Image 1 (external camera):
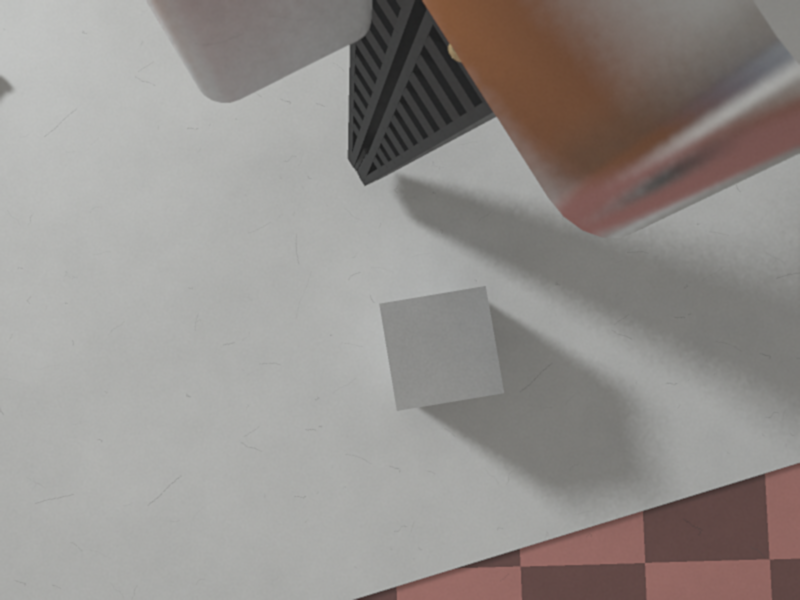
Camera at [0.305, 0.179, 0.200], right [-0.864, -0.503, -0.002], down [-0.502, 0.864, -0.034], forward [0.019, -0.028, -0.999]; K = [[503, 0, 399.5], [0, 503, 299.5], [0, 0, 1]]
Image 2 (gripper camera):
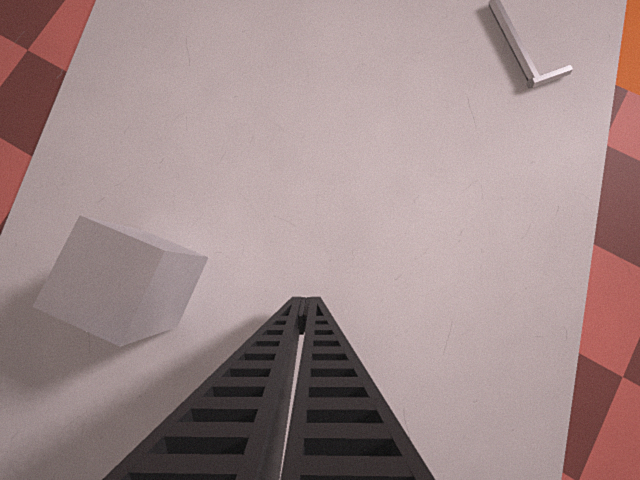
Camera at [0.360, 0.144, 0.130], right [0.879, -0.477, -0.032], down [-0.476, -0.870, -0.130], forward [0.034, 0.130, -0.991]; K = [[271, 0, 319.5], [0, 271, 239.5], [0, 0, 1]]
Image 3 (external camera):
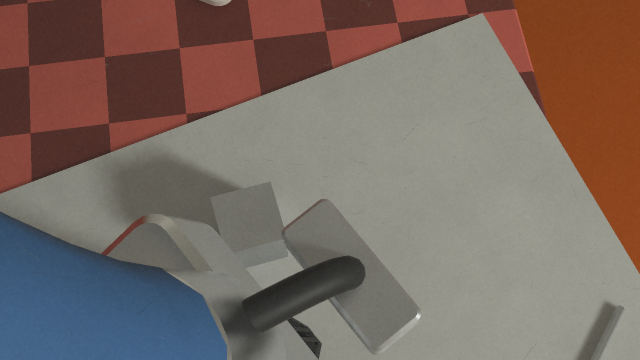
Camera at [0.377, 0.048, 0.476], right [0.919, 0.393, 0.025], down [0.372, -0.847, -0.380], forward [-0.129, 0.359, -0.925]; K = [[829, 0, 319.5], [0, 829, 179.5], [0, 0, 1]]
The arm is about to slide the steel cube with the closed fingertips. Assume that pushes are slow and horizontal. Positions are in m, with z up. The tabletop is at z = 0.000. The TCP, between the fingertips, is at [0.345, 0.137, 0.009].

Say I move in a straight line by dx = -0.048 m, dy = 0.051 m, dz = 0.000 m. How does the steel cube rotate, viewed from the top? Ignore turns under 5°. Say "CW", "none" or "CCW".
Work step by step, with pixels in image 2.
The push goes from [306, 305] to [162, 256].
In image 2, it goes mostly left.
The center of mass is at [134, 278]. Projected to the push's height, it's at [149, 277].
The push's line passes above the center of mass.
Pushing left, above the center of mass, turns it counterclockwise.
Answer: CCW
